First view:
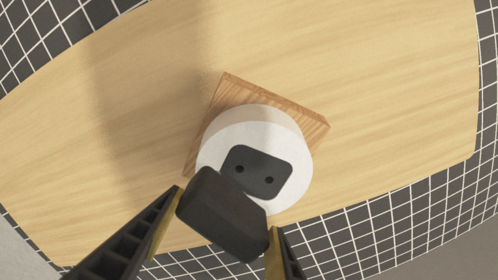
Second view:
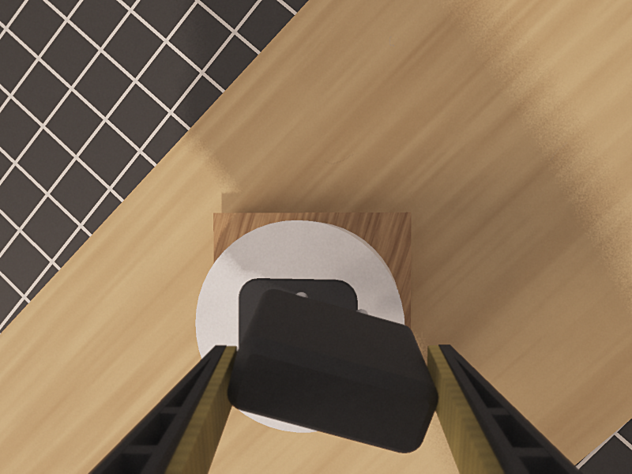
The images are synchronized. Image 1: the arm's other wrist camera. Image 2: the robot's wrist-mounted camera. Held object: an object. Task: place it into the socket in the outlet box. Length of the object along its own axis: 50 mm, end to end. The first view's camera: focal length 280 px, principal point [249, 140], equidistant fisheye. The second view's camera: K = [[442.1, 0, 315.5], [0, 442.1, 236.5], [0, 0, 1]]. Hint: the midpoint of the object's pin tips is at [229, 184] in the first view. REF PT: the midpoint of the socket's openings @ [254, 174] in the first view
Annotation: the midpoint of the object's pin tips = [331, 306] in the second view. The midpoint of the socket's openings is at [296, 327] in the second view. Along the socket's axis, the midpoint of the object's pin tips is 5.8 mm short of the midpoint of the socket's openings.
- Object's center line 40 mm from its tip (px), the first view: [224, 220]
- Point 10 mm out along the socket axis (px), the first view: [255, 185]
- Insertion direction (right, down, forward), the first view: [-0.02, -0.47, 0.88]
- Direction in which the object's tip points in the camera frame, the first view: [0.00, -0.25, 0.97]
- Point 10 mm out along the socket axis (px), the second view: [290, 334]
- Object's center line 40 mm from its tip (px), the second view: [332, 376]
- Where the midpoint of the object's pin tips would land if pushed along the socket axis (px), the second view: [333, 303]
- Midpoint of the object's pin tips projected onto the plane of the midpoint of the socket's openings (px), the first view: [230, 178]

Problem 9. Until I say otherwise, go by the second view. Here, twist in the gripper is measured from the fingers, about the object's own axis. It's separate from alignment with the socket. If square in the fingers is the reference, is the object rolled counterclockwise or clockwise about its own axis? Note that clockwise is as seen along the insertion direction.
Clockwise

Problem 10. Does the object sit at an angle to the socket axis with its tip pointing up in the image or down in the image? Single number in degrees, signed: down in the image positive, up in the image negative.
-12

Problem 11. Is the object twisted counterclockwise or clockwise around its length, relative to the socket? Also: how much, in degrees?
Clockwise, 17 degrees

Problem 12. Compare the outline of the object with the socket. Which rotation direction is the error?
Clockwise

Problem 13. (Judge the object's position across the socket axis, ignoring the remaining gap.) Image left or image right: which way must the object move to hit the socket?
Image left

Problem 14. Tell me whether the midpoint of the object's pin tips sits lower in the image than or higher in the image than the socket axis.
Higher

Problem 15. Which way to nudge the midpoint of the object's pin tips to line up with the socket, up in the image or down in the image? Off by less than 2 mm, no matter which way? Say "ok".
Down

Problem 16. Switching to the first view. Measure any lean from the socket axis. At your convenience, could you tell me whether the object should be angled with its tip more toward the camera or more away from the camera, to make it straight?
Toward

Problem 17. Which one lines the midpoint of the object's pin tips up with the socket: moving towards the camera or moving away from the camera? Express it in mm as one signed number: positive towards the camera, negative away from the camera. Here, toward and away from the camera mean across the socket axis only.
3

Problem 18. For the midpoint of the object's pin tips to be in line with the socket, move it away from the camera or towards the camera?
Towards
